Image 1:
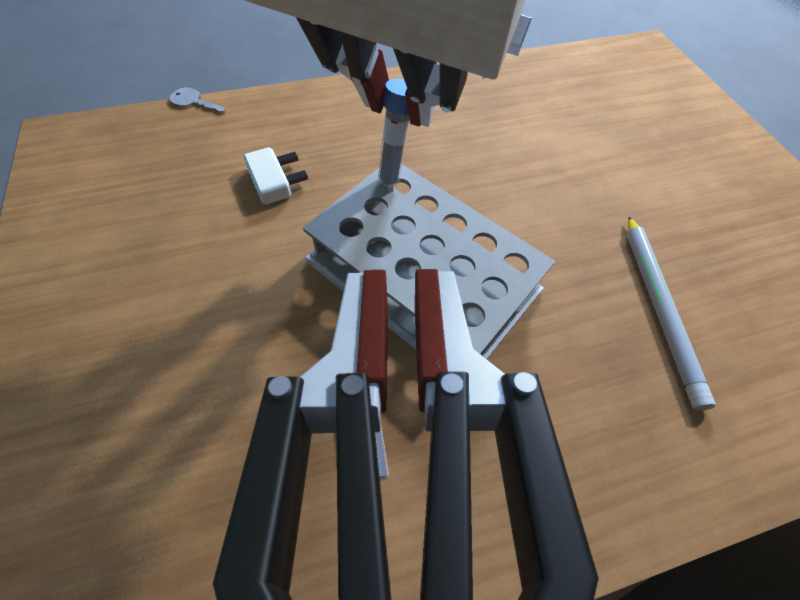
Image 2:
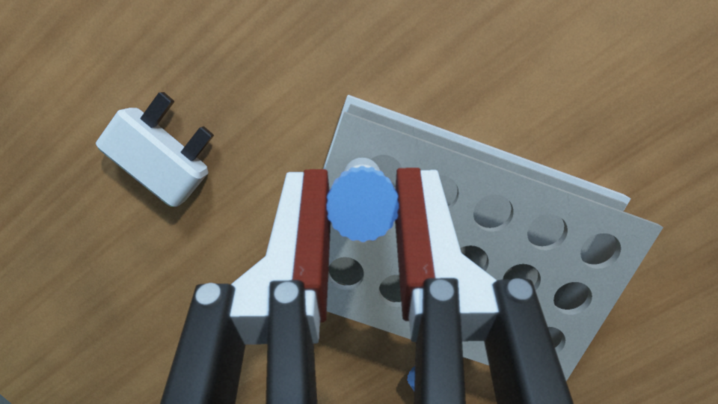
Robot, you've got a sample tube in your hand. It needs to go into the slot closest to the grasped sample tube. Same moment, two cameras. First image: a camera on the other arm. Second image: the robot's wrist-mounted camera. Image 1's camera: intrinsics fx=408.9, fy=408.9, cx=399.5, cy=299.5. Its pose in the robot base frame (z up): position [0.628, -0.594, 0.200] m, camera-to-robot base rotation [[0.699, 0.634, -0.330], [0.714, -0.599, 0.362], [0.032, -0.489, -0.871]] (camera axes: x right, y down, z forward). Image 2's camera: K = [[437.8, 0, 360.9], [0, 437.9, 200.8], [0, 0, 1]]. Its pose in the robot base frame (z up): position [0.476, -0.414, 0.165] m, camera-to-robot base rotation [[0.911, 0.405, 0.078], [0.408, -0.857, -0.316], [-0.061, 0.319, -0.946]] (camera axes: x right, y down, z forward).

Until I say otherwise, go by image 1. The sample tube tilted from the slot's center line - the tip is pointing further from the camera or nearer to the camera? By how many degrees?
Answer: 7 degrees nearer
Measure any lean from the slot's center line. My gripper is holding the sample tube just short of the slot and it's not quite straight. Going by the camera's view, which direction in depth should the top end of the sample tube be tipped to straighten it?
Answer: Toward the camera
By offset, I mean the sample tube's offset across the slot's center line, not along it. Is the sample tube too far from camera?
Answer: Yes
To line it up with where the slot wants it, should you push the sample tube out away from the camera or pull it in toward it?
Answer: Pull in
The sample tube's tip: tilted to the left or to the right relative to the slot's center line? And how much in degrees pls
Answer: 6 degrees left
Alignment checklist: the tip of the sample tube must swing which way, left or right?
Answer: right
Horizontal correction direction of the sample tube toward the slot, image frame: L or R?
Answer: R
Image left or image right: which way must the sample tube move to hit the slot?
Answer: Image right
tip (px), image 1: (388, 180)
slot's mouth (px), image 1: (399, 186)
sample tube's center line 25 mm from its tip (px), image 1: (393, 146)
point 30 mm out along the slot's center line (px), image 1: (401, 149)
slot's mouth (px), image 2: (383, 174)
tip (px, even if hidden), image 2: (362, 176)
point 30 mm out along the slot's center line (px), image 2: (381, 199)
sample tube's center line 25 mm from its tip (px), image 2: (362, 185)
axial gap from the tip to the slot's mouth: 2.7 mm
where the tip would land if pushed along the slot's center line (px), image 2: (362, 174)
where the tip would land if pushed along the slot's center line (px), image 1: (388, 183)
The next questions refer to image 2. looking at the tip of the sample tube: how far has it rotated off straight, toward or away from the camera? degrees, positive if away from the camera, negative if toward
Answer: +9°
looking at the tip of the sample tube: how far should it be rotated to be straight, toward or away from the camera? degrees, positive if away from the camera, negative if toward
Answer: -9°
